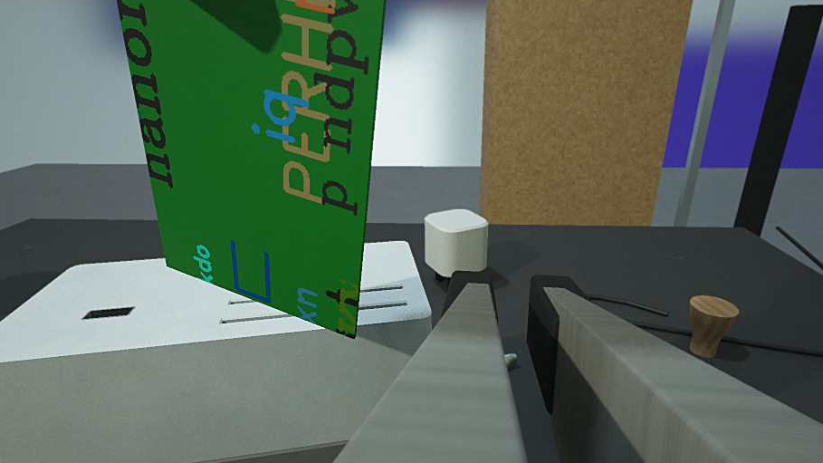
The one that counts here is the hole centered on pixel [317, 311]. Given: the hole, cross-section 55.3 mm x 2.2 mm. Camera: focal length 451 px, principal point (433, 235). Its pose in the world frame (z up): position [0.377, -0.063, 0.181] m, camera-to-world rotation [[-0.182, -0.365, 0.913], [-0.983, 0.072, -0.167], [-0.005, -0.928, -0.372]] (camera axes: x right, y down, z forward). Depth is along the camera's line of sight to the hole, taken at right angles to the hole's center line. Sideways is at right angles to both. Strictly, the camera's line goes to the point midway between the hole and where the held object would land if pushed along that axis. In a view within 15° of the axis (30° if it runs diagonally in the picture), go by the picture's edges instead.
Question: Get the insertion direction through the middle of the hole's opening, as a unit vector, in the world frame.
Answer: [0.00, 0.00, -1.00]

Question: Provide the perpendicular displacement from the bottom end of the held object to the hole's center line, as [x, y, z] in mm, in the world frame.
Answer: [21.0, -11.8, 0.0]

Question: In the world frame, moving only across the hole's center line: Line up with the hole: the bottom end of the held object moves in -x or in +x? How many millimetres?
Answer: +x, 21.0 mm

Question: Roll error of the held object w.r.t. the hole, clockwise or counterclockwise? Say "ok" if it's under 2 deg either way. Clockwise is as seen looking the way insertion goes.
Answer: clockwise

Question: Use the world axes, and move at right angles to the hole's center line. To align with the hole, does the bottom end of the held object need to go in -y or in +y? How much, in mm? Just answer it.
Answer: -y, 11.8 mm

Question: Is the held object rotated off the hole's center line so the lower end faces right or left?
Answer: left

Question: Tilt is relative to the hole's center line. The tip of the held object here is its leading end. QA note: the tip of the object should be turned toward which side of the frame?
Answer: Right

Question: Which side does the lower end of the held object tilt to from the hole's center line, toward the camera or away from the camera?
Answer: away

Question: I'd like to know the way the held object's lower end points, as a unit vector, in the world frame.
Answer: [0.19, 0.13, -0.97]

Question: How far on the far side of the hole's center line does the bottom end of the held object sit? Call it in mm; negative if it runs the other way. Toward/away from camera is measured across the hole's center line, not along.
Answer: -18.7

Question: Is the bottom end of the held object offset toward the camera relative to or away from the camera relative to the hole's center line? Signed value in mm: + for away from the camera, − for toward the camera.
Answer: -18.7

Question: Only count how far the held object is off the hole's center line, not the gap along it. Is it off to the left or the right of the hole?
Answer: left

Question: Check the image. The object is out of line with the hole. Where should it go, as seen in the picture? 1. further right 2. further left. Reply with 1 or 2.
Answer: 1

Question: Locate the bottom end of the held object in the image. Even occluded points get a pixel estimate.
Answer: (256, 300)

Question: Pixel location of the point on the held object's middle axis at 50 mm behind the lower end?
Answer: (243, 96)

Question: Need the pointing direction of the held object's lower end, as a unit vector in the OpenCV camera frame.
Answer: [-0.15, 0.84, 0.52]

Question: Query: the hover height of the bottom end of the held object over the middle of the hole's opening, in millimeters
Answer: 17.0 mm

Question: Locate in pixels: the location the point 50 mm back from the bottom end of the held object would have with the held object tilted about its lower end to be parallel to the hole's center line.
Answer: (219, 86)

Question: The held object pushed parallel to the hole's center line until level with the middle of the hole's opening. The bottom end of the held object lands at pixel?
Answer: (266, 358)
